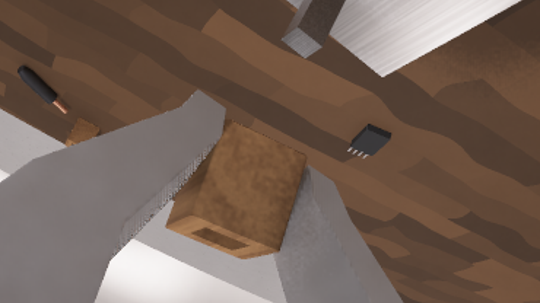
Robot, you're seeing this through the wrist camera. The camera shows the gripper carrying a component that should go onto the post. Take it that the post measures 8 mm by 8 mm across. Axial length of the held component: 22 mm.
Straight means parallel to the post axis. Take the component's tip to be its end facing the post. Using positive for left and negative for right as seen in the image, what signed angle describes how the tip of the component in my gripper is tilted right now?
9°

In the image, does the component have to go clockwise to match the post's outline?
Yes.

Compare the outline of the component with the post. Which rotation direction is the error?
Counterclockwise

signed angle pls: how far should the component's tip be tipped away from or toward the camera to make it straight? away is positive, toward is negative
+4°

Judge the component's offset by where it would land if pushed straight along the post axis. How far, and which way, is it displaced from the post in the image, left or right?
1 mm right

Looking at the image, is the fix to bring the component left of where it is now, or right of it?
The fix is to bring it left.
